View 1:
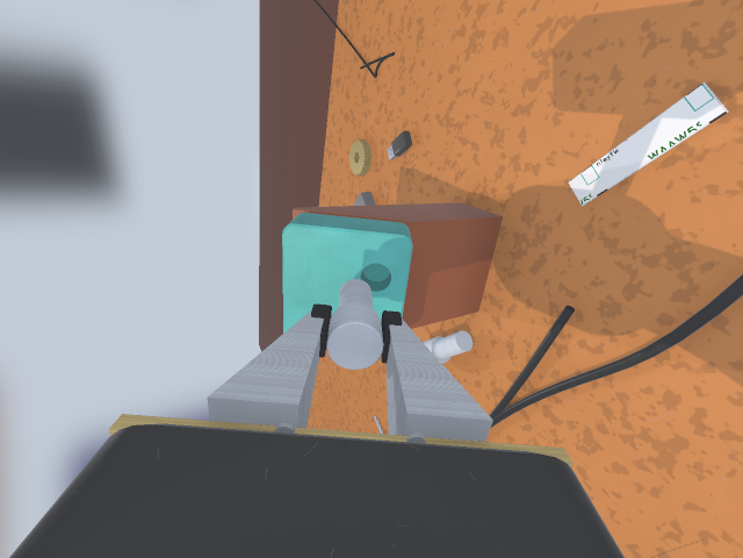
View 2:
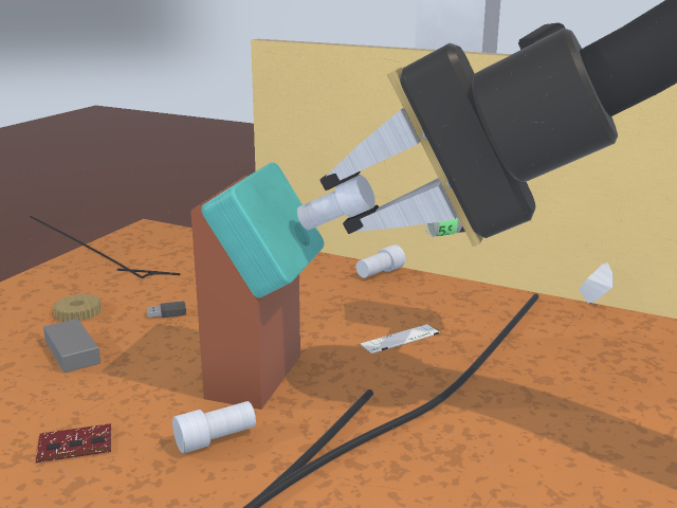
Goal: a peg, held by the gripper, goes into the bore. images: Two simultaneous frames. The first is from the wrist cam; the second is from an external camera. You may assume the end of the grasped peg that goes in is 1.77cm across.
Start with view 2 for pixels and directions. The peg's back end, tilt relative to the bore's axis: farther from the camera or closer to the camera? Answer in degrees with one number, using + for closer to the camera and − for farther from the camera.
0

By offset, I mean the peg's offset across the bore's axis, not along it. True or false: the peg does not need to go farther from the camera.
False

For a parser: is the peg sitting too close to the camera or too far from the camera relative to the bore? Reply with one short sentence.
It is too close to the camera.

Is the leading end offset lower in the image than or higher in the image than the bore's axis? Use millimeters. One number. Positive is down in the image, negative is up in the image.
-9.6
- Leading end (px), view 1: [355, 293]
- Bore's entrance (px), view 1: [375, 277]
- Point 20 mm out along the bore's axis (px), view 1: [374, 292]
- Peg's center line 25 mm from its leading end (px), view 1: [355, 316]
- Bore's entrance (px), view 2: [302, 234]
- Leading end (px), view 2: [304, 218]
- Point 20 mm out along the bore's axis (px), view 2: [324, 222]
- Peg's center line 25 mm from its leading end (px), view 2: [334, 205]
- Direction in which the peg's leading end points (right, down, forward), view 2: [-0.84, 0.34, 0.42]
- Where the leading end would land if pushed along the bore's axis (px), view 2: [291, 224]
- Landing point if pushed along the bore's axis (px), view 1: [357, 284]
